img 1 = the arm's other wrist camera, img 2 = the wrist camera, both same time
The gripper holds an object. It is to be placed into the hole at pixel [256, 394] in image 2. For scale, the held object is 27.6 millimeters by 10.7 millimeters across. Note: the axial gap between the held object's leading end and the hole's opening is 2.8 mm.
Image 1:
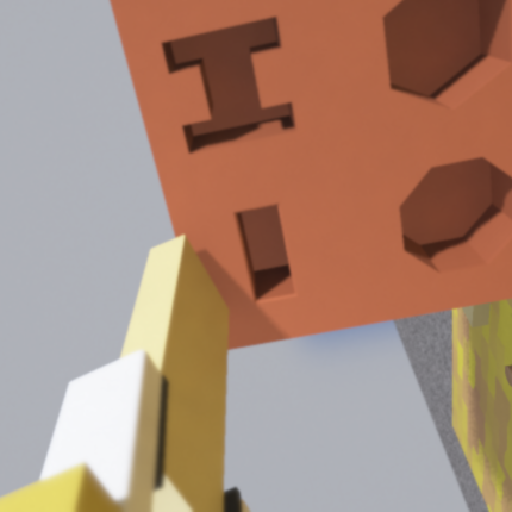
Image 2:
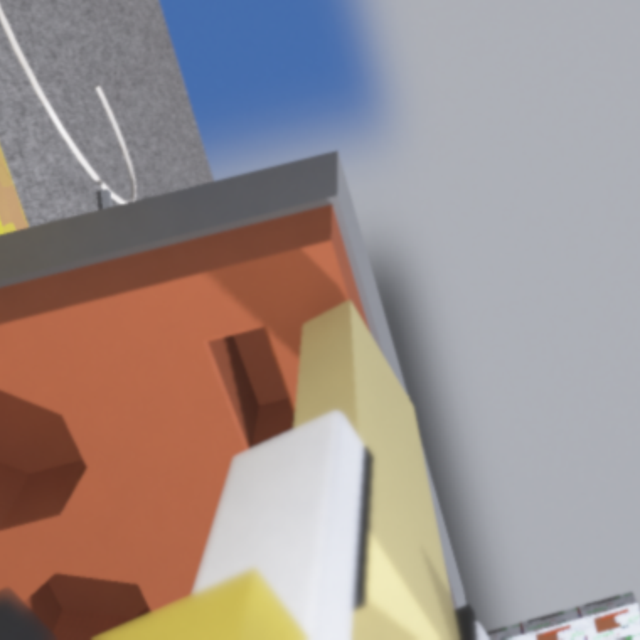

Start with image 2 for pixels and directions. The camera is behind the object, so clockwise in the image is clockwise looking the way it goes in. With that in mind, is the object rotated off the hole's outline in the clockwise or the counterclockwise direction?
It's rotated off in the counterclockwise direction.

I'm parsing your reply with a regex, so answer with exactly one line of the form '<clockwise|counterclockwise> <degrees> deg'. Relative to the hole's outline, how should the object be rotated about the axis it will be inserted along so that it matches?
clockwise 13 deg

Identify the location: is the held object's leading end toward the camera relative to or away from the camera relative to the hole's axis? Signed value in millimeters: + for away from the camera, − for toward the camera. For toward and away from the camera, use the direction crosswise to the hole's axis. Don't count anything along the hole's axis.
-9.2

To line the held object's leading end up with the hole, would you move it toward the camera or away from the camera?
away

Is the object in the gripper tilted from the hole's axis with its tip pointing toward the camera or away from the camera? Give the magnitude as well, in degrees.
away, 5°
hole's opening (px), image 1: (266, 255)
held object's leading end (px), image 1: (190, 280)
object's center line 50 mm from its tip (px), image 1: (172, 411)
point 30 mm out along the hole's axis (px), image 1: (273, 310)
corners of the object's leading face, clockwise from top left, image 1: (150, 248), (184, 234), (229, 309), (196, 322)
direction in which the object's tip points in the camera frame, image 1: [0.01, -0.46, 0.89]
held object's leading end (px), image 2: (359, 366)
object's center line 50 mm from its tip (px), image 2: (370, 511)
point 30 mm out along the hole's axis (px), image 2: (240, 485)
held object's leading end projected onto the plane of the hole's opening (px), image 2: (359, 359)
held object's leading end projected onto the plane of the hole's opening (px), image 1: (191, 275)
